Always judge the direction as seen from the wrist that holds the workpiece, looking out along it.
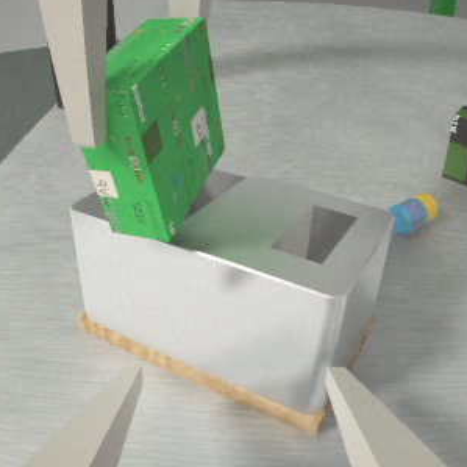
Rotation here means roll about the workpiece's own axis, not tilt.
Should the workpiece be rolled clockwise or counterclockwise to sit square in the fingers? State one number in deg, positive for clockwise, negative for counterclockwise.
0
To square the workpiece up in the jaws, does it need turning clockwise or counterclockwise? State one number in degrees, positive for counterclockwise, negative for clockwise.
0
